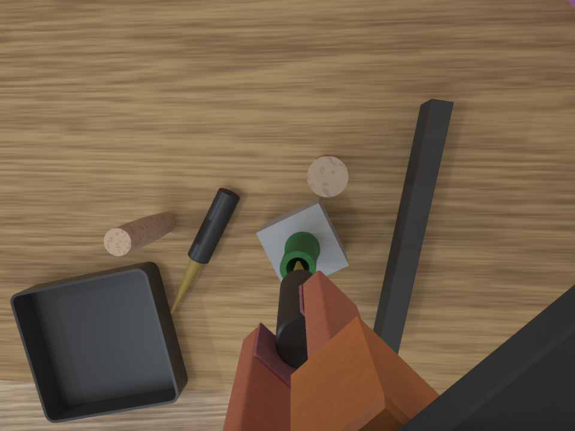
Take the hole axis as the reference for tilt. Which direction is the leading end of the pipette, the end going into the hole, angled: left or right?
left

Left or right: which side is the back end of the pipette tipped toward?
Right

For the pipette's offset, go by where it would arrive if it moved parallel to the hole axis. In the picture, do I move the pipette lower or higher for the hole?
Move it lower in the picture.

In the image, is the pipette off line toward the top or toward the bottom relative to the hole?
Toward the top
